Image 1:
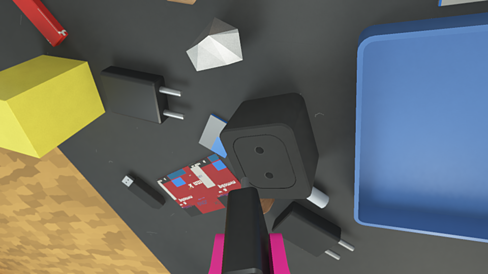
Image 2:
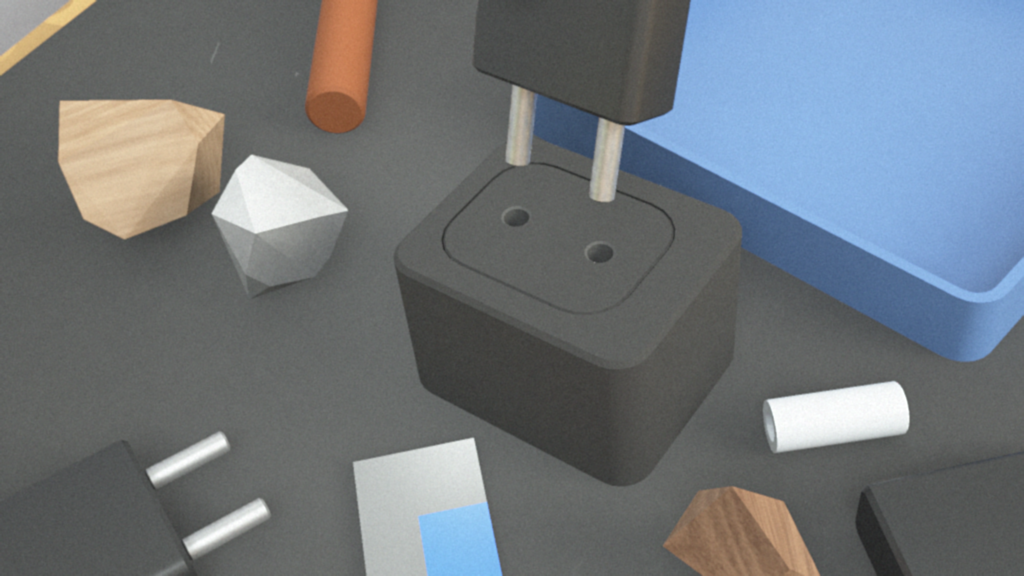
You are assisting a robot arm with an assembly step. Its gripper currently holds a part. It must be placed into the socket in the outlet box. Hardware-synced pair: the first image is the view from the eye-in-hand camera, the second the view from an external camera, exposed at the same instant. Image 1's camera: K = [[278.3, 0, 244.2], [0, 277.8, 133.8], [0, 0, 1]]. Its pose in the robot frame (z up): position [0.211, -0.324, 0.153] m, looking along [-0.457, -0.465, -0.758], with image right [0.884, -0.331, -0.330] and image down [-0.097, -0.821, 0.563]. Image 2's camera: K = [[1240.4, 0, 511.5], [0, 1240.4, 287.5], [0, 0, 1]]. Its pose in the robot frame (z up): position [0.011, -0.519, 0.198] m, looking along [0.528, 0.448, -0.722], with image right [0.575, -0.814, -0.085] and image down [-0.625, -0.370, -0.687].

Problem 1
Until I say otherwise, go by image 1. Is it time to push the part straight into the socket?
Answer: Not yet. Tilt the part's tail end 15.7° left and 14.6° to the far side, pivoting on its leading end. Roll it 6.6° counterclockwise, as seen from its tail end. Move the part 1.2 mm right and 6.8 mm to the near side. Then slide it straight in.
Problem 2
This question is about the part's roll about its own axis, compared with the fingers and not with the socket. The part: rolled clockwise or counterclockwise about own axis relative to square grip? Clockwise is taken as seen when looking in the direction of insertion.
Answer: counterclockwise
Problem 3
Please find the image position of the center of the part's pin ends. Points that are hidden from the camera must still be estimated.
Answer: (248, 193)
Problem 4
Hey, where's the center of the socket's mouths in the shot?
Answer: (264, 163)
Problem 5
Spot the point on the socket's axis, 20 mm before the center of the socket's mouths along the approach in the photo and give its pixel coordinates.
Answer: (253, 188)
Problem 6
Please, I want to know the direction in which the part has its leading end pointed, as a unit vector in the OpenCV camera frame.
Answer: [0.00, -0.46, 0.89]
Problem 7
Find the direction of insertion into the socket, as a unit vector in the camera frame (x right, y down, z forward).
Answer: [0.33, -0.56, 0.76]
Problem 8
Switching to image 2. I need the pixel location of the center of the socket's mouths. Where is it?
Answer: (557, 233)
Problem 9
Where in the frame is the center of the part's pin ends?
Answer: (558, 180)
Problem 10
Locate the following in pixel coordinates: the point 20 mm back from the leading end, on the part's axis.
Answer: (571, 69)
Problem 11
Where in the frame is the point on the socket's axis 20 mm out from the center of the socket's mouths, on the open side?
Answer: (550, 152)
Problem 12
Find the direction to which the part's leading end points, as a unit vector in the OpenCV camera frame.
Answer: [-0.10, 0.88, 0.46]
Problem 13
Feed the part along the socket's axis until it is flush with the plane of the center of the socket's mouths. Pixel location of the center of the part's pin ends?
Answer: (564, 259)
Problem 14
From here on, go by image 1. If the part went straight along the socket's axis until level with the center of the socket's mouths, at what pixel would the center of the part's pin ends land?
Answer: (259, 170)
